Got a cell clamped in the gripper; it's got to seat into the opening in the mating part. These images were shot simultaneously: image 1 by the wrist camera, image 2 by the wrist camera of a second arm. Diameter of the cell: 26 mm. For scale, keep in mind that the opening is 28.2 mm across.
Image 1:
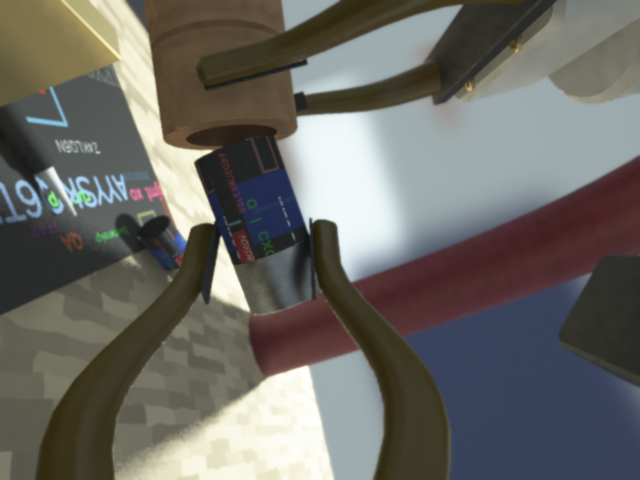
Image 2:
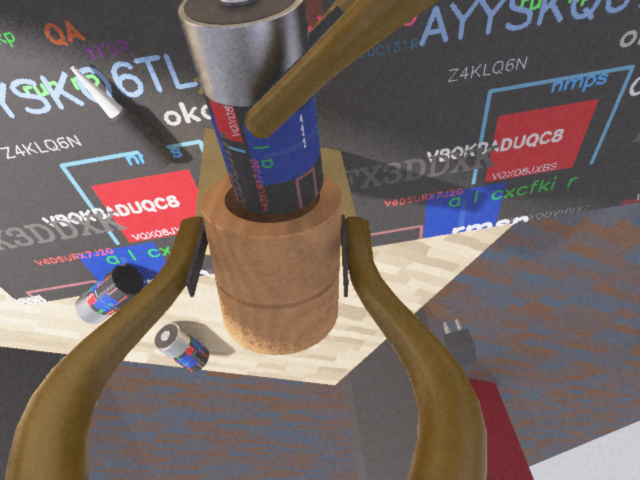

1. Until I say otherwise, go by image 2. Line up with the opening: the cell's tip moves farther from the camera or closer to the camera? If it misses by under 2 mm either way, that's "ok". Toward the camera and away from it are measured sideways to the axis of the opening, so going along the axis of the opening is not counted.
ok

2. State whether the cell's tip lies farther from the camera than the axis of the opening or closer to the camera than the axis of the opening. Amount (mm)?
Closer, 0.5 mm

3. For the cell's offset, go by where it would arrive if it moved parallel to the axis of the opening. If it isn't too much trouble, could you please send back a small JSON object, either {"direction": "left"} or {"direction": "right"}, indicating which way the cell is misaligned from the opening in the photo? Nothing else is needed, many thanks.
{"direction": "right"}

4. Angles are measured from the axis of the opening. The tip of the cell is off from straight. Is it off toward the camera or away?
away

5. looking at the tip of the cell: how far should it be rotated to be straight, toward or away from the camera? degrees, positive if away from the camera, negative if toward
-12°

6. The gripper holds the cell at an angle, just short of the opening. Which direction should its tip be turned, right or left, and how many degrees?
Left, 6 degrees

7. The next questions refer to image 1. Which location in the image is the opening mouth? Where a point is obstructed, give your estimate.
(232, 136)

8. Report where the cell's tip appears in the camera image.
(234, 149)

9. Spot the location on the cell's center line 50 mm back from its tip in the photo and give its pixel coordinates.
(289, 298)

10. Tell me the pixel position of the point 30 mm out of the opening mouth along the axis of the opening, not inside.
(245, 231)

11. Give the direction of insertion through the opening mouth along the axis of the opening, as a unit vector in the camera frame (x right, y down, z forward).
[-0.13, -0.99, -0.03]

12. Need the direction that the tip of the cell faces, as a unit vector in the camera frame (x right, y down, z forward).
[-0.33, -0.94, -0.12]

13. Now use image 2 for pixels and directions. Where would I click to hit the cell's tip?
(278, 183)

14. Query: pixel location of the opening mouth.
(272, 196)

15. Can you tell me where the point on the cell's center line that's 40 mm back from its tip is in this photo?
(250, 47)

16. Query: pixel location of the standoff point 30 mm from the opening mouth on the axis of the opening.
(264, 94)

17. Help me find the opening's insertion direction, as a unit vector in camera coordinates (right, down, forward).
[0.00, 0.80, 0.60]

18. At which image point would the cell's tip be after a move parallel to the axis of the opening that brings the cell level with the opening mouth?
(279, 196)

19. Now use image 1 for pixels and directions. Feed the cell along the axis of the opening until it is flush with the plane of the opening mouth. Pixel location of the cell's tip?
(232, 134)

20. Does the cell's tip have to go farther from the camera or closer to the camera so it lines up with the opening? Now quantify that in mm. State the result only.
Farther, 2.2 mm

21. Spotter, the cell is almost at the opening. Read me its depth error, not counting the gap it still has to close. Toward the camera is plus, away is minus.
+2.2 mm
